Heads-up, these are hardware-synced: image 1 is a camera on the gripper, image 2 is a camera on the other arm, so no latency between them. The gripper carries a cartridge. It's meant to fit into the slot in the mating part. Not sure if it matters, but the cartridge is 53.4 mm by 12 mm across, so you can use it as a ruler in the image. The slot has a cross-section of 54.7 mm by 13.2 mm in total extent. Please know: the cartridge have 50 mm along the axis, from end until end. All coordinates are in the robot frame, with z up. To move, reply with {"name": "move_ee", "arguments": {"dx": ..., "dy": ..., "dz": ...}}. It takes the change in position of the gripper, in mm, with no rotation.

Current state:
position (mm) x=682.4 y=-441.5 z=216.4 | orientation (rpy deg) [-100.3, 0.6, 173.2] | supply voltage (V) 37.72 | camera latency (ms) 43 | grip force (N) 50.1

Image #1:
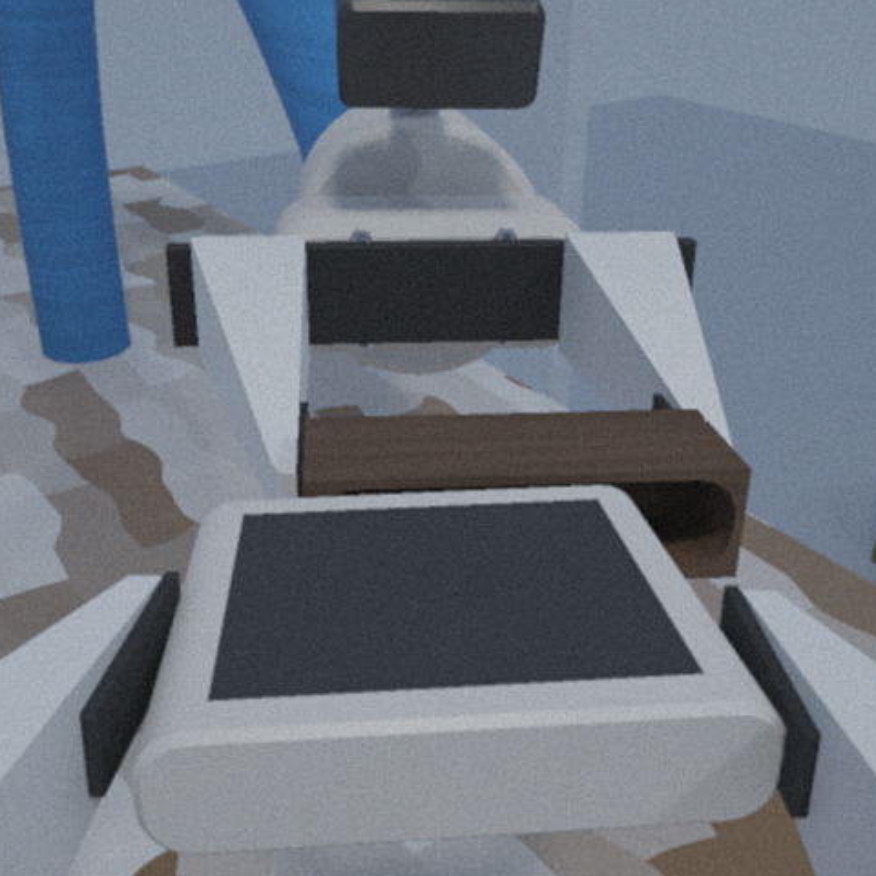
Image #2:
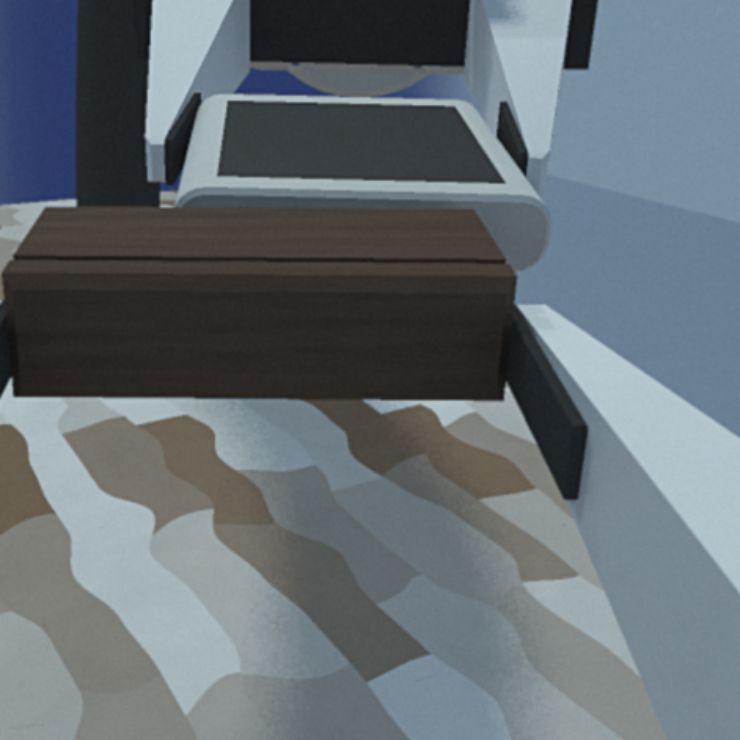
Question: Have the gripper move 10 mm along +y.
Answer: {"name": "move_ee", "arguments": {"dx": 0.0, "dy": 10.0, "dz": 0.0}}
